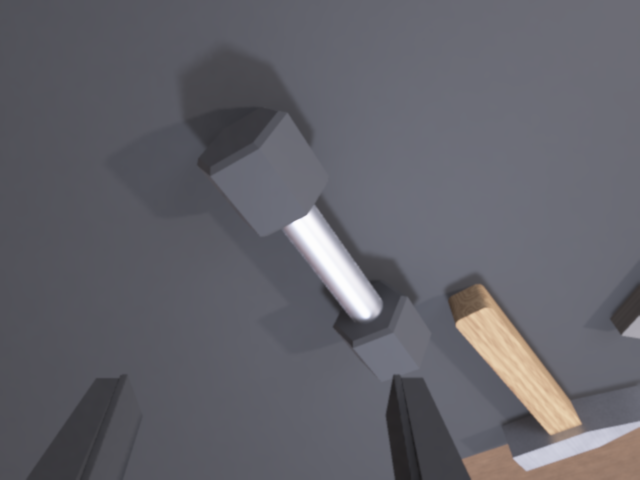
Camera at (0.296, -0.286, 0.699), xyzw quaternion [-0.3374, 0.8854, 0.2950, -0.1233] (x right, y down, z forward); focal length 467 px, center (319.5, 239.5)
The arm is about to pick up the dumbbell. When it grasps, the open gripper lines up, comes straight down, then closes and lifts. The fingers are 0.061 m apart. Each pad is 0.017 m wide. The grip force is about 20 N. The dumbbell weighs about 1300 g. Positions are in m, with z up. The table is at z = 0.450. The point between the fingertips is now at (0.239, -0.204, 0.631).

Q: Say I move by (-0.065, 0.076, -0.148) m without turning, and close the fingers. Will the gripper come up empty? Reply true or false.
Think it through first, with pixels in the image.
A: Open fingertips: (240, 283) and (337, 284)
Their height above the table: 0.033 m
Way in: a finger hits the dumbbell at (340, 285).
Answer: true
